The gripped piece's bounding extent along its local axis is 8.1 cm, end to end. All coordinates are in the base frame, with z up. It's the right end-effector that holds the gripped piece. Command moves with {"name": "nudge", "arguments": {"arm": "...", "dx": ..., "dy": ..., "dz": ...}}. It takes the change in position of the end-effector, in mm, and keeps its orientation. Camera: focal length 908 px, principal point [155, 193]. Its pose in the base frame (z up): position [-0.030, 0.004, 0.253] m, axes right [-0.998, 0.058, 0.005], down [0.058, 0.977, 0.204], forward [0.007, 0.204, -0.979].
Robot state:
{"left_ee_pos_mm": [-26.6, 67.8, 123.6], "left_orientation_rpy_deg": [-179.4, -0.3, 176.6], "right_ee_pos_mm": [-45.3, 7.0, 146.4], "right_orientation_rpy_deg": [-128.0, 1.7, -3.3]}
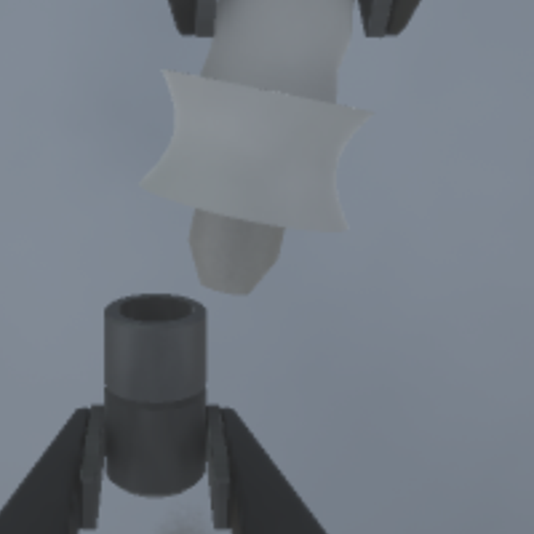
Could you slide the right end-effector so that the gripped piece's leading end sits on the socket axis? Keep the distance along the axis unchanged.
{"name": "nudge", "arguments": {"arm": "right", "dx": 8.2, "dy": -0.5, "dz": -23.2}}
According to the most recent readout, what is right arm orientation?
[-128.0, 1.7, -3.3]
